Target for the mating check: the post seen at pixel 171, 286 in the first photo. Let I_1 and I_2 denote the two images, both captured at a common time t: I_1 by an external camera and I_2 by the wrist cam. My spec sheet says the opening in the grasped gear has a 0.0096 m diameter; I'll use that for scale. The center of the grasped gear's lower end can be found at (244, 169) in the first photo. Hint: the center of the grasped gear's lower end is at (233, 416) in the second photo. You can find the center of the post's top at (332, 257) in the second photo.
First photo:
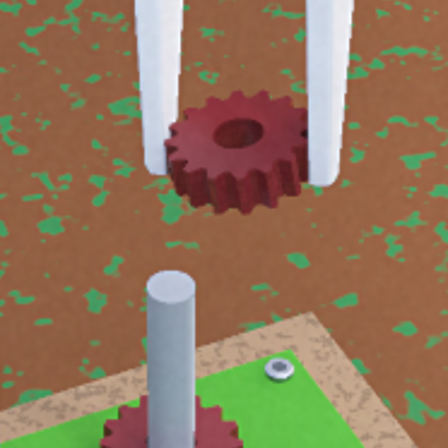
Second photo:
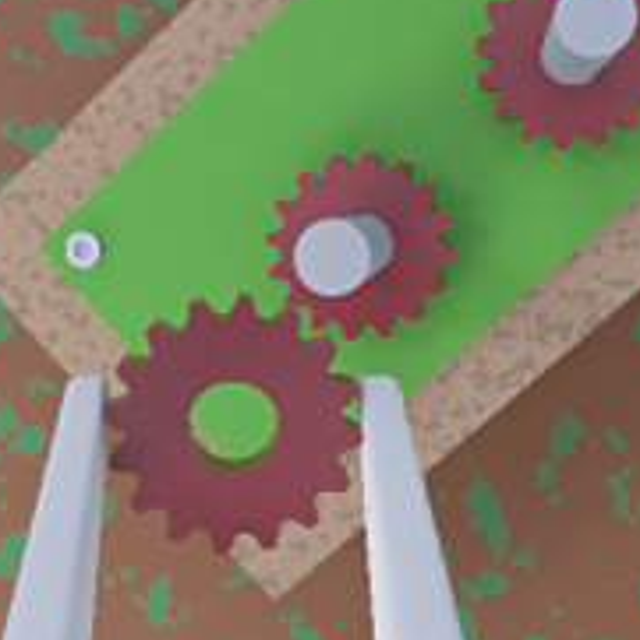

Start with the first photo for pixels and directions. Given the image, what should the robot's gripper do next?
Tilt the grasped gear's rear end 9 degrees right and 3 degrees to the near side, pivoting on its leading end. Shift the grasped gear 13.4 mm left and 13.8 mm to the near side. Then guide it straight on.
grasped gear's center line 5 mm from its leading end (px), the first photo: (240, 147)
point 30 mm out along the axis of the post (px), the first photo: (170, 159)
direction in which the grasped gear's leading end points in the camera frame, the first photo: [0.19, 0.86, 0.48]
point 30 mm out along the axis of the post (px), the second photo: (302, 269)
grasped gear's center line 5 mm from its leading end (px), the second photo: (233, 423)
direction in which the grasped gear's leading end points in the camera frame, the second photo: [0.00, -0.16, 0.99]
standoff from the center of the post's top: 16.9 mm
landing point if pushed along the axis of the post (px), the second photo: (255, 396)
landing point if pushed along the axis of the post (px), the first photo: (243, 239)
